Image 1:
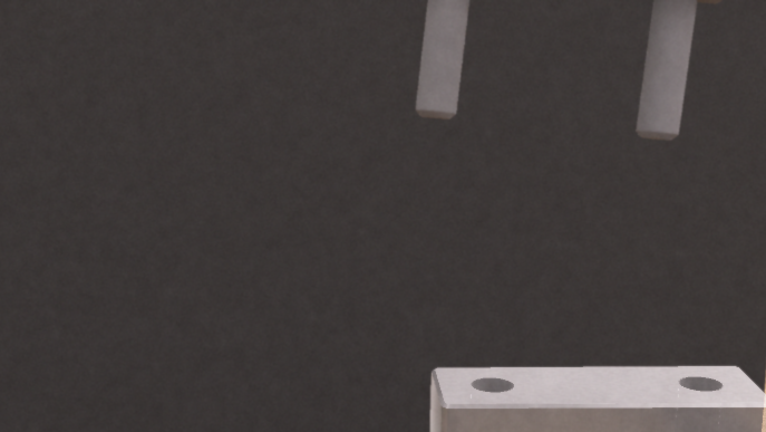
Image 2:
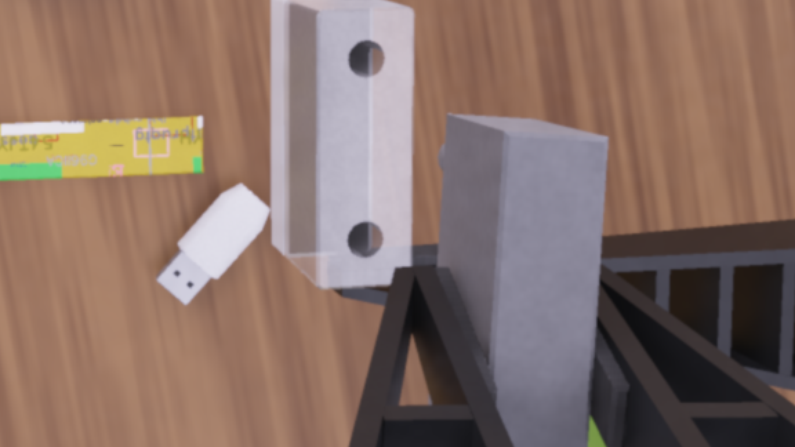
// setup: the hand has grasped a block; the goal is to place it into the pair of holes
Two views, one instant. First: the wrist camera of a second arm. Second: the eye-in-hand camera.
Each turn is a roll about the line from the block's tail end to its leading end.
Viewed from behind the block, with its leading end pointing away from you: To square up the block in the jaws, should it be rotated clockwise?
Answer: No

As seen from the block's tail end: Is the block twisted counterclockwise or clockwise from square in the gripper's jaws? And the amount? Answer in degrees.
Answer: Clockwise, 4.3 degrees

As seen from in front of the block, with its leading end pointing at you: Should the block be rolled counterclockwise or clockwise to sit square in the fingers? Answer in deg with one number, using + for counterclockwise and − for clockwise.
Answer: -4.3
